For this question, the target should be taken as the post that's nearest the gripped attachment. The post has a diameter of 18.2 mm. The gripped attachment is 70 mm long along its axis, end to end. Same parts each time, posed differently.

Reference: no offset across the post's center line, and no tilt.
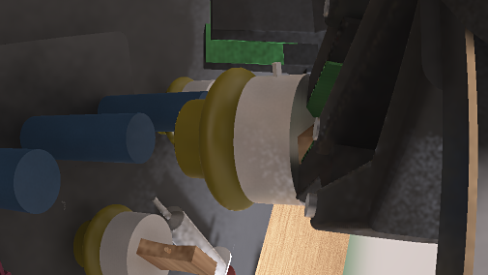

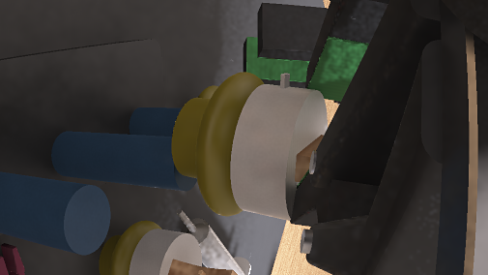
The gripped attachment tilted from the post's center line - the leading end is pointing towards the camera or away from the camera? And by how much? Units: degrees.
0 deg

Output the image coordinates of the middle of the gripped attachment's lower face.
(192, 136)

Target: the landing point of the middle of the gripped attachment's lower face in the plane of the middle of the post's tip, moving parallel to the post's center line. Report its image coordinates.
(186, 136)

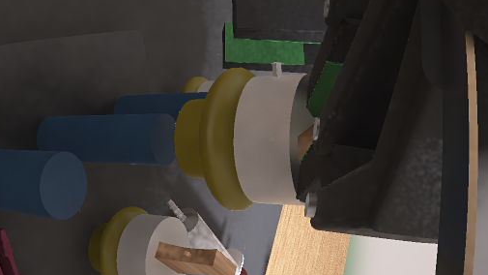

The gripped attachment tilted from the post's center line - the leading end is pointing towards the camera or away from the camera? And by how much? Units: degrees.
0 deg

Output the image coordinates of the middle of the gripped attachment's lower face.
(194, 138)

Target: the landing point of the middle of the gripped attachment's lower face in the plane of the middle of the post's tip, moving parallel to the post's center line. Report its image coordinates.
(165, 138)

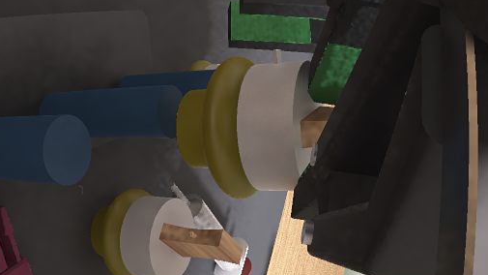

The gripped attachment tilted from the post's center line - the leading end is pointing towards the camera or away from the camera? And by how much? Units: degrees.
towards, 1 deg

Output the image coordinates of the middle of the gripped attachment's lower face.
(195, 129)

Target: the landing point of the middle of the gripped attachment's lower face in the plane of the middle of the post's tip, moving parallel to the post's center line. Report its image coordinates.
(176, 129)

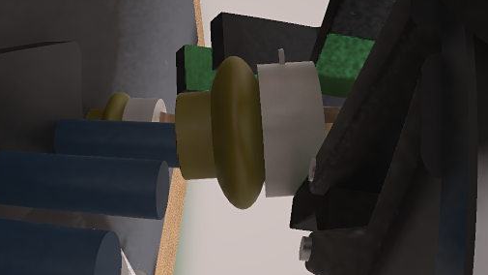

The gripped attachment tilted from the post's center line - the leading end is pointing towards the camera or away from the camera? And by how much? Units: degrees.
towards, 2 deg

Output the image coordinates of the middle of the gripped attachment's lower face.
(182, 136)

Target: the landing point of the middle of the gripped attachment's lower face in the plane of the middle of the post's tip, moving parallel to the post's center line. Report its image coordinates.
(166, 135)
